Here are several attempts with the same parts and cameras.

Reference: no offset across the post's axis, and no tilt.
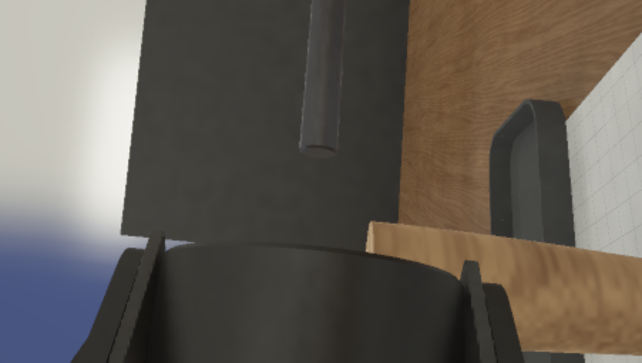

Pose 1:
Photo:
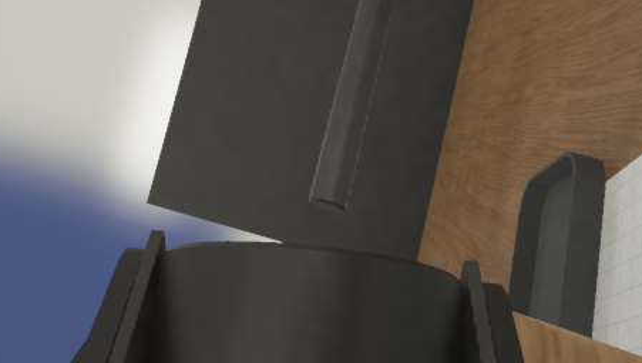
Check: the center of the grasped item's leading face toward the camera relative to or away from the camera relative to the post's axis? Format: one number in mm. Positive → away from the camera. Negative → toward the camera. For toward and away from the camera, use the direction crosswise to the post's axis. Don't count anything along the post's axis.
-4
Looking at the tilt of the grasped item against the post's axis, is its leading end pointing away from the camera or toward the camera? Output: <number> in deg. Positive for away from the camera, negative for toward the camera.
0.9
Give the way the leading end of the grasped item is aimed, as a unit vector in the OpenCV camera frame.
[0.10, -0.89, 0.45]

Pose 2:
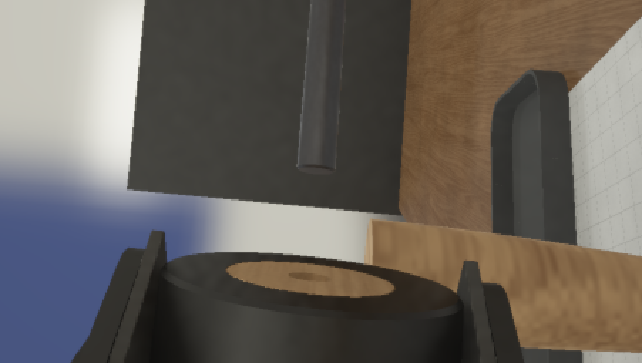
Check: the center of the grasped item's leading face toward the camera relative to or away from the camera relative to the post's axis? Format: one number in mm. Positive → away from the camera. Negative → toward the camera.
-1
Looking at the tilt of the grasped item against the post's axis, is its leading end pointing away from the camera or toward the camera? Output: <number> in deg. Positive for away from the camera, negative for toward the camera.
-12.5
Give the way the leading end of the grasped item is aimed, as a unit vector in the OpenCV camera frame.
[0.09, -0.98, 0.18]

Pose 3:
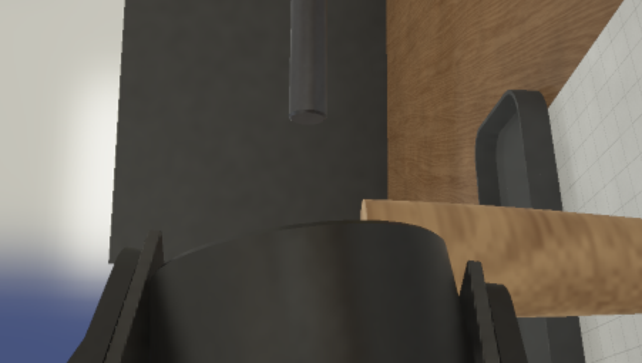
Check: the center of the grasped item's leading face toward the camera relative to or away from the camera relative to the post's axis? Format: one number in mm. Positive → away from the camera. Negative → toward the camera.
4
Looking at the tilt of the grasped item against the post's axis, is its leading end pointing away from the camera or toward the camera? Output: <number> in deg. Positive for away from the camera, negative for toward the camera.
4.0
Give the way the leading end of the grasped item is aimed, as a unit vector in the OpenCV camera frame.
[-0.11, -0.83, 0.54]
